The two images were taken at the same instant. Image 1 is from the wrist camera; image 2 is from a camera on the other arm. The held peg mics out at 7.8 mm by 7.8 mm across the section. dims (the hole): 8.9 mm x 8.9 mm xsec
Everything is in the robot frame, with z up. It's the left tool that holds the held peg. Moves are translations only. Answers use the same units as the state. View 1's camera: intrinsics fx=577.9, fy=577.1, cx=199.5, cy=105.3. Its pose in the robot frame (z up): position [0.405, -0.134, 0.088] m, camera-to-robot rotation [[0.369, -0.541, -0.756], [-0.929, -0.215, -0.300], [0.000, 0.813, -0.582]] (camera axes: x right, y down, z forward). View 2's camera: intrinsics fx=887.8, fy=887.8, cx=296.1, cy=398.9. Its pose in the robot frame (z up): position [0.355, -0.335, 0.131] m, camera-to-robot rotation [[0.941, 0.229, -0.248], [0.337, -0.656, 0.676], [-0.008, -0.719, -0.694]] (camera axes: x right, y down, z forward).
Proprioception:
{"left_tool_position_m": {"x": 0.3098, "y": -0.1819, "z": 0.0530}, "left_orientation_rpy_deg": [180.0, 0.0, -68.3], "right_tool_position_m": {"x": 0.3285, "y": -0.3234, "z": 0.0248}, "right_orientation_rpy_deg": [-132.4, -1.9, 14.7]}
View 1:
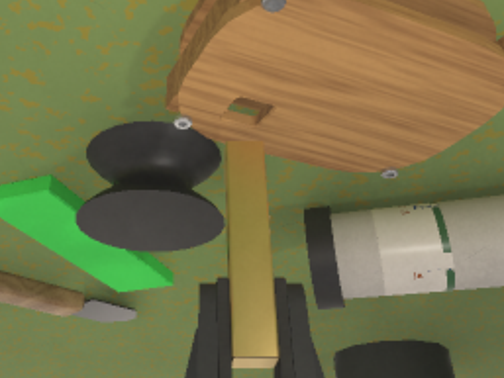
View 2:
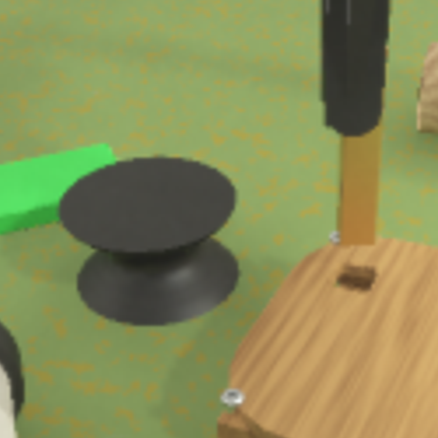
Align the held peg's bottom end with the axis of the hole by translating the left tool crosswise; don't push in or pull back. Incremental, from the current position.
{"x": 0.0002, "y": -0.0013, "z": 0.0000}
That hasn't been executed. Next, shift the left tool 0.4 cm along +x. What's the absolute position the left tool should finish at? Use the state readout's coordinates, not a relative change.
{"x": 0.3138, "y": -0.1819, "z": 0.0530}
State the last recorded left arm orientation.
[180.0, 0.0, -68.3]
